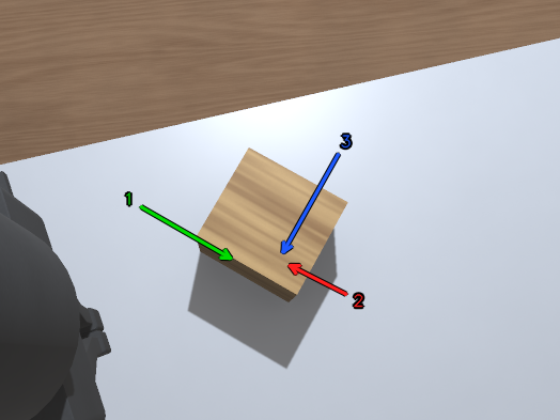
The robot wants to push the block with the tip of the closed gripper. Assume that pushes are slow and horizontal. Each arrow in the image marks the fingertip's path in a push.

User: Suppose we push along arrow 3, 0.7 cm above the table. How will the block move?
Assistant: It slides, and turns clockwise by about 45° (seen from above).
